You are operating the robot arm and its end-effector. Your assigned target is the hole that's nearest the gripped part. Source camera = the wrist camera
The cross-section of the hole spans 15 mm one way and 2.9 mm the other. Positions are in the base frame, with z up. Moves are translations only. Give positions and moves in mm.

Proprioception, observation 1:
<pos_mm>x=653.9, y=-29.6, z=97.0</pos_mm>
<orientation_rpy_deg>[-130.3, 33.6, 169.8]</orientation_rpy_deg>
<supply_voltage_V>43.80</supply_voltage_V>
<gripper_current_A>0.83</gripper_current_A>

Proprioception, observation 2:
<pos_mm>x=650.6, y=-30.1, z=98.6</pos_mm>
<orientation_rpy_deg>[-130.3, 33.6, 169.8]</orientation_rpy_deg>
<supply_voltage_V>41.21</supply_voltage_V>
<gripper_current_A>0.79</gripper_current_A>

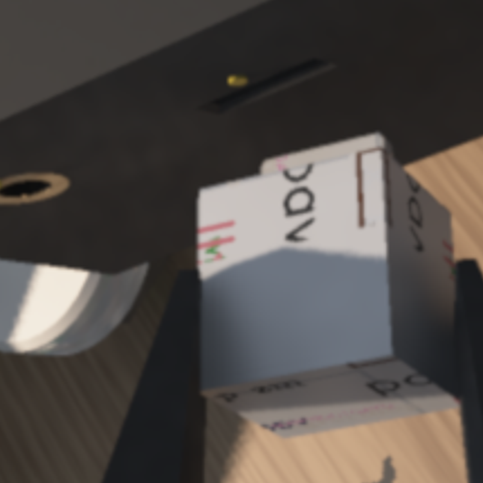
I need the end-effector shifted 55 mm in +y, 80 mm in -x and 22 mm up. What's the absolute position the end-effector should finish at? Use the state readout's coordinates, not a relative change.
x=570.6, y=24.9, z=120.6

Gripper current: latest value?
0.79 A
